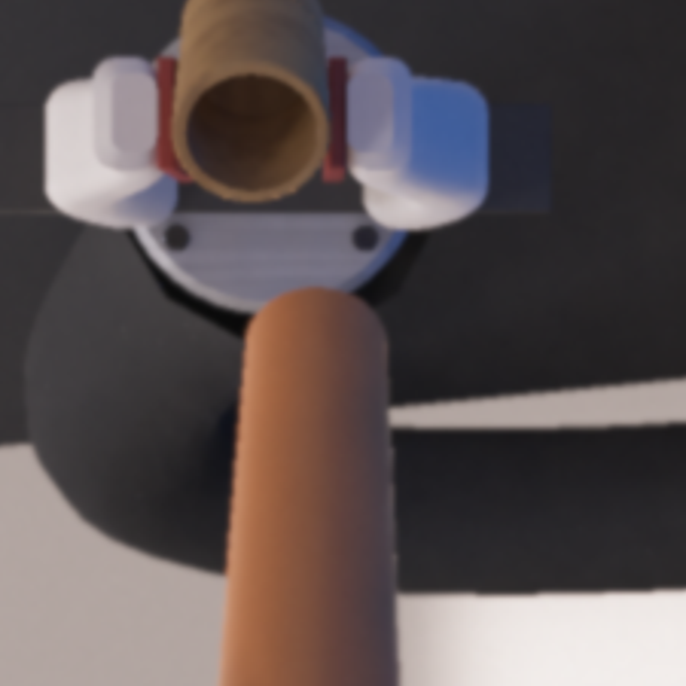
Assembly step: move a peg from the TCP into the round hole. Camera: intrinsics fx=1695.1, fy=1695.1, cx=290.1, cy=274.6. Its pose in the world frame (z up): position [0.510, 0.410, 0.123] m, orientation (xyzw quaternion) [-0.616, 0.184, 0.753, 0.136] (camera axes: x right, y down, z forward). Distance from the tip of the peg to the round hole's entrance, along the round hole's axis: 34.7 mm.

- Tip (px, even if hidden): (316, 336)
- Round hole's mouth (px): (251, 133)
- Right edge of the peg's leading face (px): (369, 337)
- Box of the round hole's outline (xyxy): [185, 74, 317, 191]
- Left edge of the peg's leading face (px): (264, 336)
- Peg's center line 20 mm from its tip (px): (314, 459)
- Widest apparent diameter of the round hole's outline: 133 px
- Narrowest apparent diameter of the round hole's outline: 117 px
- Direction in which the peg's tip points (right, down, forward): [0.02, -0.52, 0.85]
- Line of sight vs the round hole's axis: 28°
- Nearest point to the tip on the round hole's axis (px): (248, 298)
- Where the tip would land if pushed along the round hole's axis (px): (309, 168)
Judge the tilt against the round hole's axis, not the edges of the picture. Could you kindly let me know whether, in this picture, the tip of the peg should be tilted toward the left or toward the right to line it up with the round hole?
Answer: The tip should be tilted toward the left.
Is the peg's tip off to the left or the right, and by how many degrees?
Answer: The right, 2°
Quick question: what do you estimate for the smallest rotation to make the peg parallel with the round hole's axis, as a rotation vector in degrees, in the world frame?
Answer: [1, 1, -2]
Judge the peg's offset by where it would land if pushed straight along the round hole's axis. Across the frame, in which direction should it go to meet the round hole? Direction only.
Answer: left
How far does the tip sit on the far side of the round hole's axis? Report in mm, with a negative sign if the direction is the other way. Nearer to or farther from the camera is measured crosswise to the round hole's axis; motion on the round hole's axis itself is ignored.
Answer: 5
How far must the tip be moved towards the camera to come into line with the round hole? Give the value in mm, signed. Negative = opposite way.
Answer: 5
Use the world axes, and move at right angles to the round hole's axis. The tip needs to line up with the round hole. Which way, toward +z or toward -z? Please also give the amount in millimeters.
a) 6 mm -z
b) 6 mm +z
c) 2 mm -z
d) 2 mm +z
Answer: b
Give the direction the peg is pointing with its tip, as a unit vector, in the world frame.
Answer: [-0.53, 0.85, 0.07]
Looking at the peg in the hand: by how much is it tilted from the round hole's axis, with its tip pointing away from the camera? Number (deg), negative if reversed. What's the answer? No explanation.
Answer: 1
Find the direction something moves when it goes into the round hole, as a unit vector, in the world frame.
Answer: [-0.50, 0.86, 0.10]
